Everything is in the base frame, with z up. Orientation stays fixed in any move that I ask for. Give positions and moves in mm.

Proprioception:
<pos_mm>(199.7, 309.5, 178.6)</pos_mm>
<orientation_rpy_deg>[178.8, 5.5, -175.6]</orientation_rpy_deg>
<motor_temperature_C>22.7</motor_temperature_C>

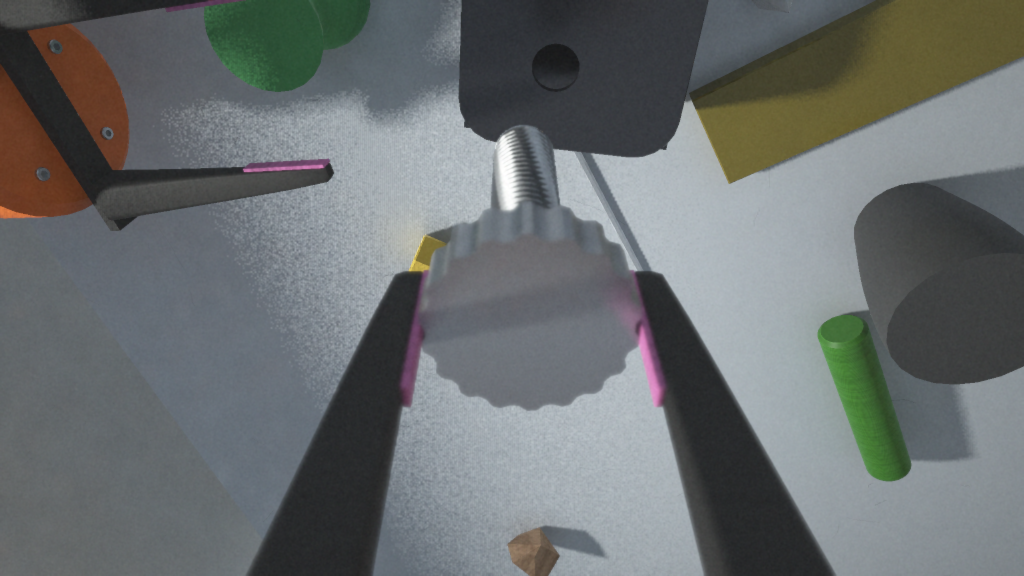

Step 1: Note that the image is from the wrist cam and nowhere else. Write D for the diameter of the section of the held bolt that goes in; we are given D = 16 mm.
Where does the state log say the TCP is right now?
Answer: (199.7, 309.5, 178.6)
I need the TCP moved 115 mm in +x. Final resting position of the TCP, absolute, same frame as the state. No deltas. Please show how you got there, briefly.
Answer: Now at (199.7, 309.5, 178.6)
Move by (115.0, 0.0, 0.0)
x: 199.7 + 115.0 = 314.7
y: 309.5 + 0.0 = 309.5
z: 178.6 + 0.0 = 178.6
=> (314.7, 309.5, 178.6)
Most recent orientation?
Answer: [178.8, 5.5, -175.6]
